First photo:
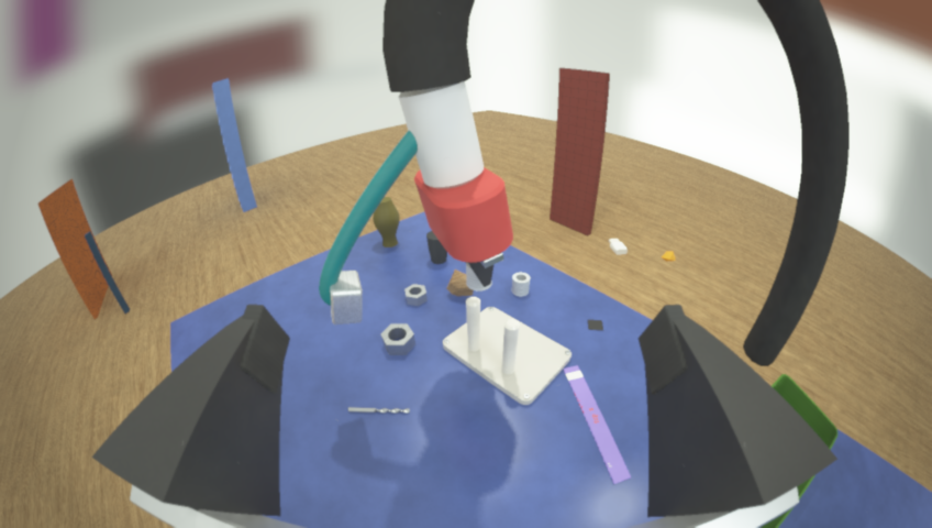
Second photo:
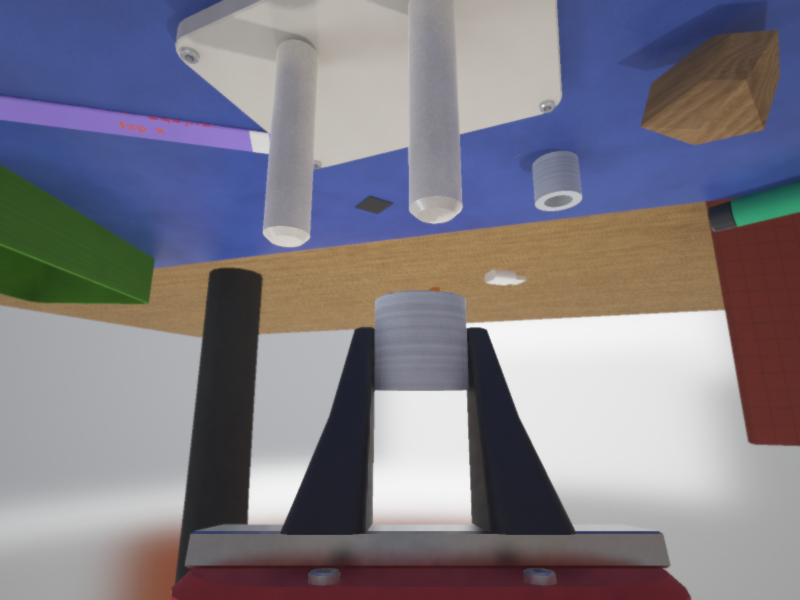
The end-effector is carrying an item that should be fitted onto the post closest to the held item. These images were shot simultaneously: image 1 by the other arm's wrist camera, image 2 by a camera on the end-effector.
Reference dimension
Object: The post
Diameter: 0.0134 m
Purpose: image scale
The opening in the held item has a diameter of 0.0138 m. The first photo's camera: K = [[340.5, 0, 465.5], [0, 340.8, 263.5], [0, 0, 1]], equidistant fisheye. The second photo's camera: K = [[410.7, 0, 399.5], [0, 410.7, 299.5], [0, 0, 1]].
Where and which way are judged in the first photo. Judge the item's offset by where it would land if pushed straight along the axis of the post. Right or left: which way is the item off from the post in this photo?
It's off to the right.
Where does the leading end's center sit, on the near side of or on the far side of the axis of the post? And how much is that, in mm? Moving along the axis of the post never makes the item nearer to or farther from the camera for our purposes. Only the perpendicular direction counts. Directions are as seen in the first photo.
near side, 1.8 mm
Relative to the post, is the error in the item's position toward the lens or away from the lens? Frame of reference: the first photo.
Toward the lens
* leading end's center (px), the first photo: [479, 283]
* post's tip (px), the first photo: [473, 300]
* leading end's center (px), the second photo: [420, 300]
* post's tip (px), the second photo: [435, 215]
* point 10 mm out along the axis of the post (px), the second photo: [436, 253]
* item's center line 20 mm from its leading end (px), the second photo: [421, 382]
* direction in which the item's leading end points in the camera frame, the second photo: [0.00, -0.98, 0.22]
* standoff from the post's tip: 20.9 mm
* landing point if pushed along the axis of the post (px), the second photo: [419, 222]
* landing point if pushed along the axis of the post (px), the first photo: [479, 301]
